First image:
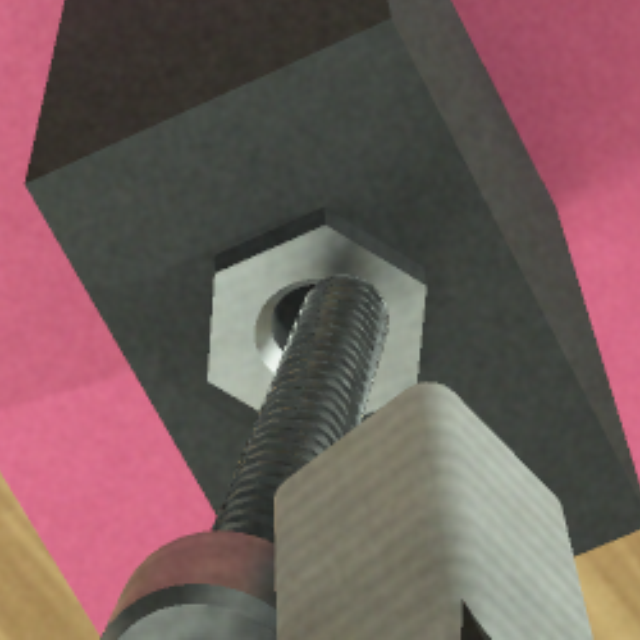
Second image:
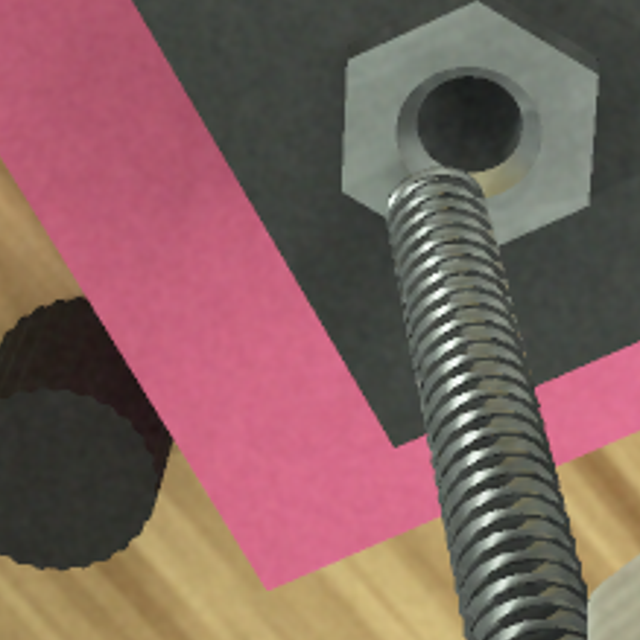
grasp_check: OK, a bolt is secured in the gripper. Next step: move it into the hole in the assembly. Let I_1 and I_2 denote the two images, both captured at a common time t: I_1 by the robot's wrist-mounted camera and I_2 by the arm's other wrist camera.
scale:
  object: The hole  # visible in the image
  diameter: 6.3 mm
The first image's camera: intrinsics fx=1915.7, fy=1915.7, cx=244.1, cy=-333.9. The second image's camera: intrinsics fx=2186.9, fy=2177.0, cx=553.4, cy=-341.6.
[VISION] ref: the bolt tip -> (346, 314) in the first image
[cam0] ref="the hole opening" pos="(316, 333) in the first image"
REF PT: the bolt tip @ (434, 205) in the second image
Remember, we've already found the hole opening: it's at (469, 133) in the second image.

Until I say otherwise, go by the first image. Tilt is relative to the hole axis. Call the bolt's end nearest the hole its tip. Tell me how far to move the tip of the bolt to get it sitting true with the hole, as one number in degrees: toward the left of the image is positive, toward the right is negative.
10°
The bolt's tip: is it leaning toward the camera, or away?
away
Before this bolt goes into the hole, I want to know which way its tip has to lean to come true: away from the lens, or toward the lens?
Toward the lens
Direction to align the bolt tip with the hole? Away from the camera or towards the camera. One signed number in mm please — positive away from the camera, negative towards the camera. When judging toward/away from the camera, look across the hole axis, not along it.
+3
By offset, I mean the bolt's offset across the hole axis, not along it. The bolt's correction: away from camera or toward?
Away from the camera.
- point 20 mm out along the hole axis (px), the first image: (328, 532)
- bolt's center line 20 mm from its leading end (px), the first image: (297, 454)
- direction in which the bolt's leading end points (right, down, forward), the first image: [0.19, -0.07, 0.98]
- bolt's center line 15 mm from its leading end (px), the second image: (476, 389)
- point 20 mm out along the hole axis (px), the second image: (453, 318)
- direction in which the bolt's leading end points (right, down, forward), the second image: [-0.19, -0.41, 0.89]
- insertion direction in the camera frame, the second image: [0.00, -0.25, 0.97]
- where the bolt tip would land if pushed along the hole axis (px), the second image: (437, 183)
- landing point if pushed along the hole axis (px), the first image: (344, 292)
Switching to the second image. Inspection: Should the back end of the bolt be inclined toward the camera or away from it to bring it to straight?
The back end should be inclined 9° toward the camera.
